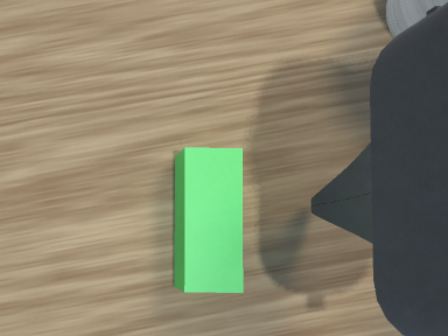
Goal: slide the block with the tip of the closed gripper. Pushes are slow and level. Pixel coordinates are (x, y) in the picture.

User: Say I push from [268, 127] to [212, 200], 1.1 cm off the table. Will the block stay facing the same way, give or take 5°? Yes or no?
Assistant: No
